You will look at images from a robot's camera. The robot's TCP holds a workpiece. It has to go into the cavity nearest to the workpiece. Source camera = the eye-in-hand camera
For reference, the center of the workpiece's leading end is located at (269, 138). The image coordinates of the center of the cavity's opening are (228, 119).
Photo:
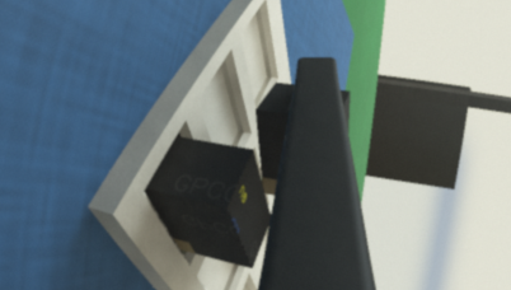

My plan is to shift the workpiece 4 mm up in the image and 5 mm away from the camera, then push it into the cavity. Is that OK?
No. That move goes the wrong way. Roll the workpiece 14° counterclockwise, as seen from its rear end. Move the workpiece 4 mm up in the image and 5 mm toward the camera. Then push it straight in.
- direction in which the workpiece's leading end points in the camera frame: [-0.97, -0.14, 0.22]
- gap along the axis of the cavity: 13 mm
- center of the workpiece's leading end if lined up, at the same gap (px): (265, 125)
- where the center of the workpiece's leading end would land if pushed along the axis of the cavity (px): (232, 132)
